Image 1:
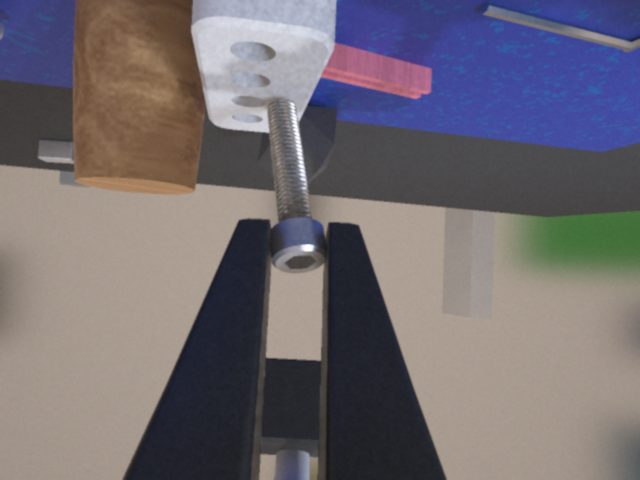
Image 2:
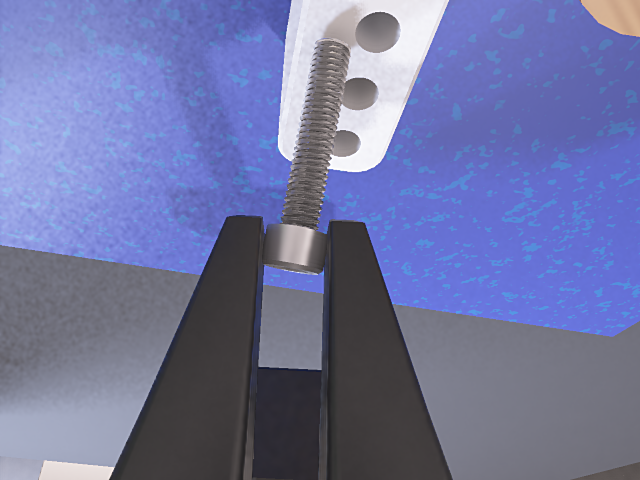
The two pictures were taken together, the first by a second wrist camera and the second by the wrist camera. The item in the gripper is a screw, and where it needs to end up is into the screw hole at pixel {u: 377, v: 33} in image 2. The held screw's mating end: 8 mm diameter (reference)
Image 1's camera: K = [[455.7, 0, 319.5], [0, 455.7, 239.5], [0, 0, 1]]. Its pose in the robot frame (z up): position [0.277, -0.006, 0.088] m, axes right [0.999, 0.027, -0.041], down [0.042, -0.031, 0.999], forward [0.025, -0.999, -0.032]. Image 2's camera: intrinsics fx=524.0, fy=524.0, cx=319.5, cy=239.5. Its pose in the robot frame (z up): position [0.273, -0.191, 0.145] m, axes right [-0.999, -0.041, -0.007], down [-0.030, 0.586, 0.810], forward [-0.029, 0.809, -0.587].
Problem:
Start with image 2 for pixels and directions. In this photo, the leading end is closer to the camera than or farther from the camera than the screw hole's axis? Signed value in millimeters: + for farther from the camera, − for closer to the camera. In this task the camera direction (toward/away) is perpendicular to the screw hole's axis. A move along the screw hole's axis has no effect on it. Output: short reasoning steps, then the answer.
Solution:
Image 2: leading end at [333, 47], screw hole at [377, 33]
Image 1: leading end at [281, 107], screw hole at [248, 101]
Let g be the gap along the axis, d the offset away from image 2's camera, and s the offset to the right in image 2
s ≈ -9.3 mm
In image 2 it looks 1.4 mm out along the axis: 0.54 g + 0.84 d + 0.06 s = 1.4
In image 1 it looks 0.7 mm out along the axis: 0.95 g - 0.3 d + 0.09 s = 0.7
Solving: g = 2.0 mm, d = 1.1 mm
Answer: 1.1
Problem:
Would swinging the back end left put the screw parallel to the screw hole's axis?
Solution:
no
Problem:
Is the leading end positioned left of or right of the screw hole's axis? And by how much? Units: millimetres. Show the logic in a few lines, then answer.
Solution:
Leading end at [333, 47], screw hole at [377, 33]
Gap along the axis ≈ 1.9 mm
Pushed straight in, it lands at [332, 41]
Its miss has a component of 45.4 px left
Scale that way ≈ 4.86 px/mm
Offset = 45.4 / 4.86 = 9.3 mm
Answer: 9.3 mm left
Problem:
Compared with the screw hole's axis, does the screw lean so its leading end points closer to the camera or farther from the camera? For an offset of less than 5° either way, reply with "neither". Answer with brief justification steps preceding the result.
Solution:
If it were straight, the screw would be seen about 34° from end-on
It's seen about 62° from end-on
Its back end leans 62 - 34 = 28° farther from the camera, so its leading end points closer to the camera
Answer: closer
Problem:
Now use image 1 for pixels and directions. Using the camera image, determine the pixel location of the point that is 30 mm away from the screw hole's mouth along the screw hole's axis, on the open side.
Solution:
[243, 211]
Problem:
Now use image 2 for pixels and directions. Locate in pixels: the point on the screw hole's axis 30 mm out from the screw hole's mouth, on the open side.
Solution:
[387, 134]
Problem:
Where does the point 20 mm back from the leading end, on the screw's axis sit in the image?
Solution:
[315, 139]
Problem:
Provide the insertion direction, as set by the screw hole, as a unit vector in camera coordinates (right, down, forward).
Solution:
[0.01, -0.81, 0.59]
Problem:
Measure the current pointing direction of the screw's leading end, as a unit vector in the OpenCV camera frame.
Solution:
[0.18, -0.97, 0.14]
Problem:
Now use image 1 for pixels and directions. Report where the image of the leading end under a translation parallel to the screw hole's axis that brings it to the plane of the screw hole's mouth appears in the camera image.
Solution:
[281, 100]
